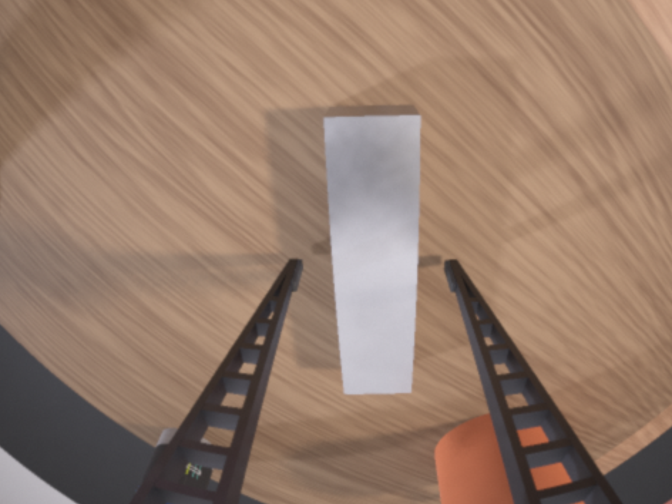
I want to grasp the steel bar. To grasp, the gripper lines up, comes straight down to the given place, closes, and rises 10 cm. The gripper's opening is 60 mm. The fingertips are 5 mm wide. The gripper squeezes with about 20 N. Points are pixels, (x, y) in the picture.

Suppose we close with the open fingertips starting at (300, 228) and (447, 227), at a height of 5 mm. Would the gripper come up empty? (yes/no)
no
